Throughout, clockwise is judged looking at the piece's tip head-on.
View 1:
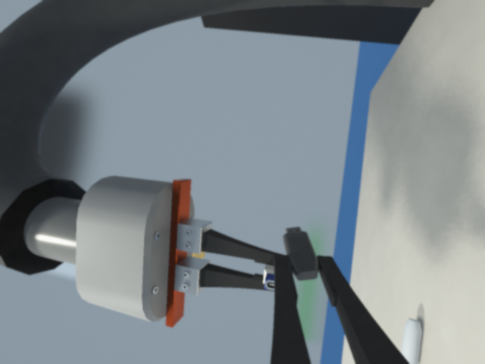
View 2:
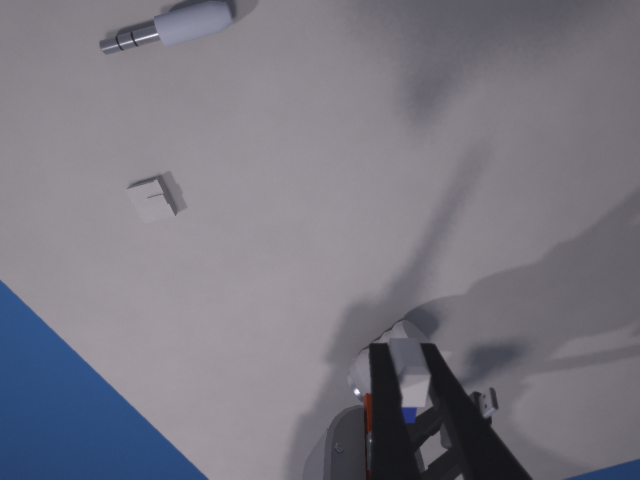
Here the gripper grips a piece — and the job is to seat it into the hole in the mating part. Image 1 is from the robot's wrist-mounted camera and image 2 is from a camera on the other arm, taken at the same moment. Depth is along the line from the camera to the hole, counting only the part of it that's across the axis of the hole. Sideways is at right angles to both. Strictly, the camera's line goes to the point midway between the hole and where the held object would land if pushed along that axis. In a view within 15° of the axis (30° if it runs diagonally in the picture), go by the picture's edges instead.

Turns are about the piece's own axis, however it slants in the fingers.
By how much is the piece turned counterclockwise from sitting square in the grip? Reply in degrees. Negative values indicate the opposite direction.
-9
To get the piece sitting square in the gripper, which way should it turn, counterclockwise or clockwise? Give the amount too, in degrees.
counterclockwise, 9 deg
